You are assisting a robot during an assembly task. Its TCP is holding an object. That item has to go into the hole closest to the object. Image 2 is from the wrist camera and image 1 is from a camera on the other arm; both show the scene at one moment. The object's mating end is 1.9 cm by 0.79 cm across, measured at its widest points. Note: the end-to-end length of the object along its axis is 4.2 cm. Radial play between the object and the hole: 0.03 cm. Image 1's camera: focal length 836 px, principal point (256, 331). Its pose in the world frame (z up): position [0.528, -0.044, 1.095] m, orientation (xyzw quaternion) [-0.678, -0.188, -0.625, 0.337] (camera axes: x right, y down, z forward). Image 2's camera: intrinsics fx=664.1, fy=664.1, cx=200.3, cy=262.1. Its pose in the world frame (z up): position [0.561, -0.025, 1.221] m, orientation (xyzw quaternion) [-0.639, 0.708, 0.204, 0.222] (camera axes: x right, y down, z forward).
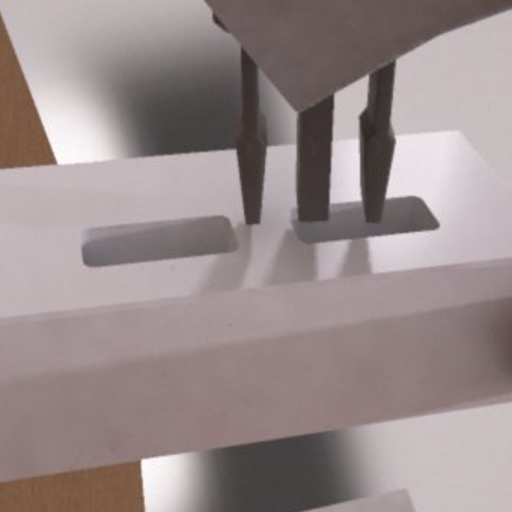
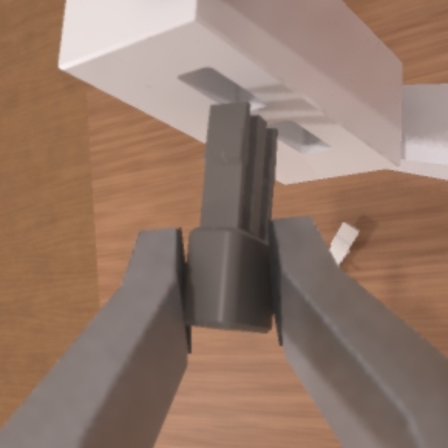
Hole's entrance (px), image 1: (363, 218)
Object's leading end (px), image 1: (311, 207)
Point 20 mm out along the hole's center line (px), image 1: (384, 76)
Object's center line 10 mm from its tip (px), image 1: (313, 136)
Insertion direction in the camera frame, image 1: [-0.04, 0.74, 0.67]
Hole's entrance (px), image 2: (223, 91)
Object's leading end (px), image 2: (245, 118)
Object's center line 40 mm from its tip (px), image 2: (229, 317)
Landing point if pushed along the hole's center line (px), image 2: (246, 105)
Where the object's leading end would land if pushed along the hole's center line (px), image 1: (309, 224)
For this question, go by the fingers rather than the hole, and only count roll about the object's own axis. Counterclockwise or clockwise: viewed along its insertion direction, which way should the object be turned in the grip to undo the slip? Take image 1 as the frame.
It should be turned clockwise in the grip.
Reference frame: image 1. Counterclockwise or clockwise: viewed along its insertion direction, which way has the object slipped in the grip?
It has slipped counterclockwise in the grip.
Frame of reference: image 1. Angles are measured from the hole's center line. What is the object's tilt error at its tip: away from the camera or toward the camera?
The tip is off by 2° toward the camera.
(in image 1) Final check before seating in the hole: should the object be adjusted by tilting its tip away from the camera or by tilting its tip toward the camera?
It should be adjusted by tilting its tip 2° away from the camera.
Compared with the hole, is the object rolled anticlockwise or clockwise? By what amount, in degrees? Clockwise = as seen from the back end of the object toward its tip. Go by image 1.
Clockwise, 13 degrees
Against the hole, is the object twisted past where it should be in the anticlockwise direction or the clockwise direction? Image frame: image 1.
clockwise
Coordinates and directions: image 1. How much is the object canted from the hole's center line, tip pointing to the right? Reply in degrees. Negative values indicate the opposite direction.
3
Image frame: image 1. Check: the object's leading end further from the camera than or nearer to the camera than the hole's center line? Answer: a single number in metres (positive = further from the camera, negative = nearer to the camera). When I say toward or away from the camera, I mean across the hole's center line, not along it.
-0.003
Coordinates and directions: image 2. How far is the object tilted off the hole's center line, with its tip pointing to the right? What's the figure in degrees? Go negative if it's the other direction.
1
